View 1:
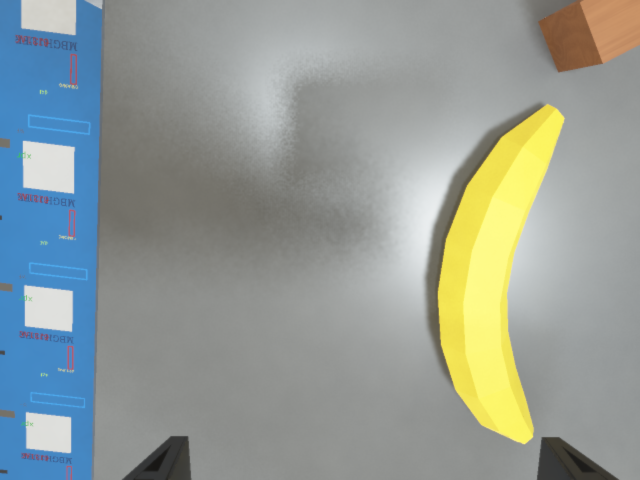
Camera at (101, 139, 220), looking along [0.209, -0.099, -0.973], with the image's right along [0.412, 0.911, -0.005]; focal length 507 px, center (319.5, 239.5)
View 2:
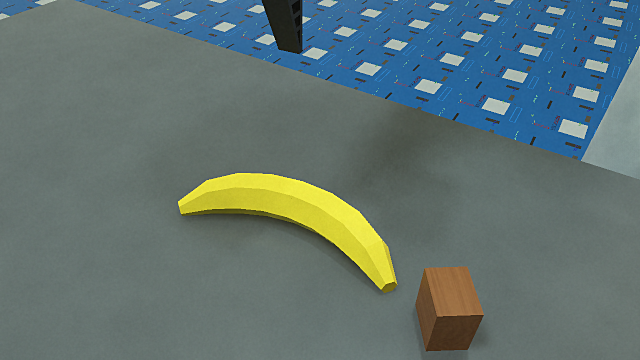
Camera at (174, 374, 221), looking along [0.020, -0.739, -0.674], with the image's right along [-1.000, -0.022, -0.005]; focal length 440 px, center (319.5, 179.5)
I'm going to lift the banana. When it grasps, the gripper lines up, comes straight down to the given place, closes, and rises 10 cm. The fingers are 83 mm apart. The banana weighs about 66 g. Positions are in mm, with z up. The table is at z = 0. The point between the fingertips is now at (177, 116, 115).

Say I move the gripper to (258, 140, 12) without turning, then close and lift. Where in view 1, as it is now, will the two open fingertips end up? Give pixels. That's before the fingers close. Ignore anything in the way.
(373, 434) and (552, 435)

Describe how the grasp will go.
It slips out of the fingers as they lift.
